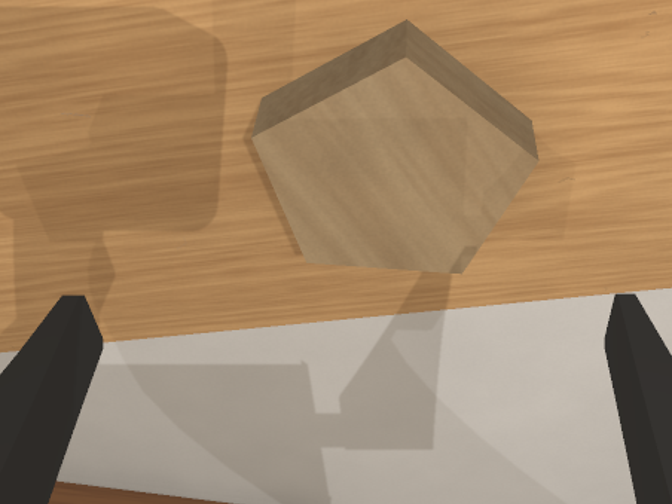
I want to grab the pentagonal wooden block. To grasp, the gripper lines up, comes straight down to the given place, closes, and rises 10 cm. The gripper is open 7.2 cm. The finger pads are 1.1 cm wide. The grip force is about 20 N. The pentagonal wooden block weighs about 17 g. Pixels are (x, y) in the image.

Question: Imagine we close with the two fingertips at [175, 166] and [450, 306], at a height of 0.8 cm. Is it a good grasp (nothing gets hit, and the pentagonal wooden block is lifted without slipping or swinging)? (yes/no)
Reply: no
